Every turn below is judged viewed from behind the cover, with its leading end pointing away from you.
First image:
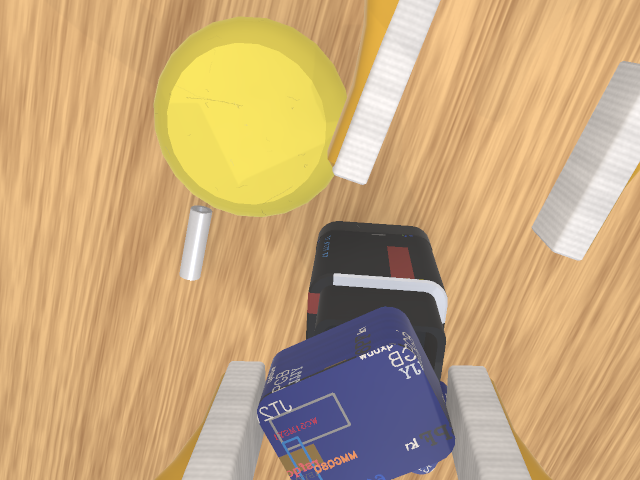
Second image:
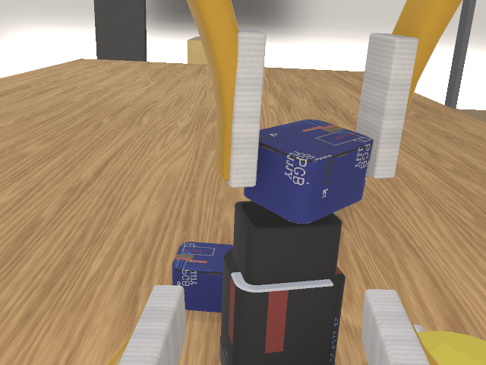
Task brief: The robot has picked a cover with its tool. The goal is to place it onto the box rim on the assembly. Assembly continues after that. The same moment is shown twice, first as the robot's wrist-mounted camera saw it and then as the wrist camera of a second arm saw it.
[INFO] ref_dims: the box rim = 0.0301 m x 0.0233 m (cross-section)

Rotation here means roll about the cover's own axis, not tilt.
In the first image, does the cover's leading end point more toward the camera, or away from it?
away
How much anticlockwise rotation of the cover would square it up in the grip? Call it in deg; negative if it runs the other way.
-26
